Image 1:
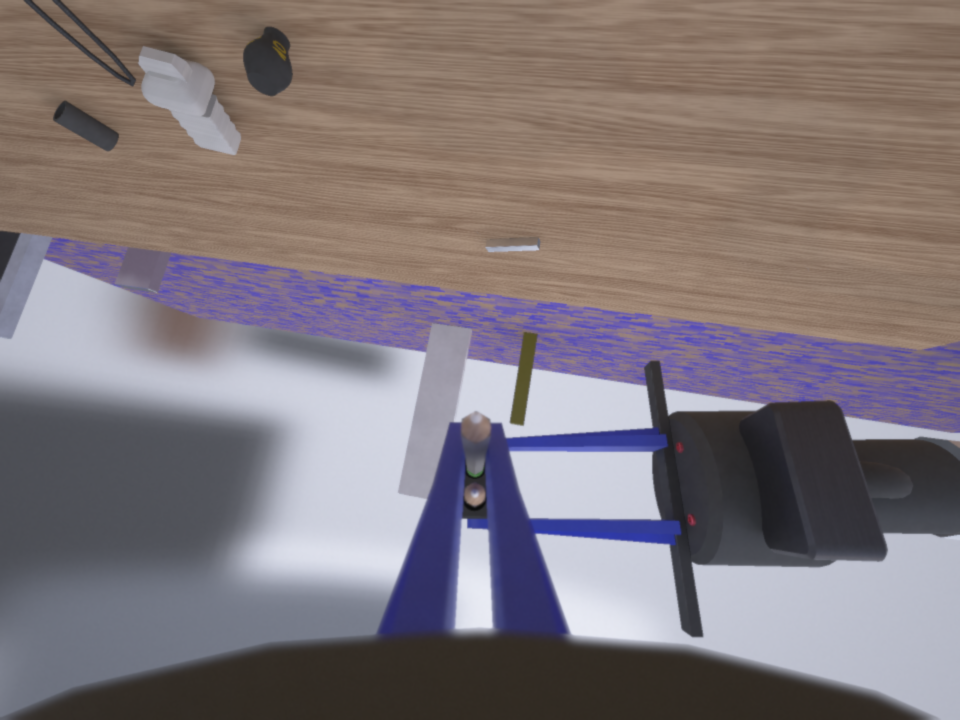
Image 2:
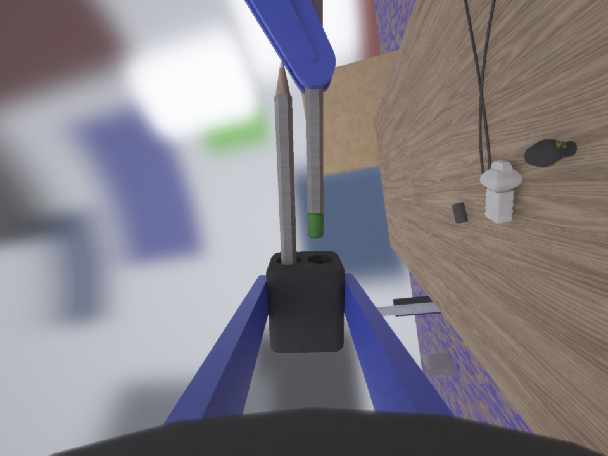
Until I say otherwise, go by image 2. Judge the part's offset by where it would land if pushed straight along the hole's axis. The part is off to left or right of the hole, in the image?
Left
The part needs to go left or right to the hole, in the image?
Right
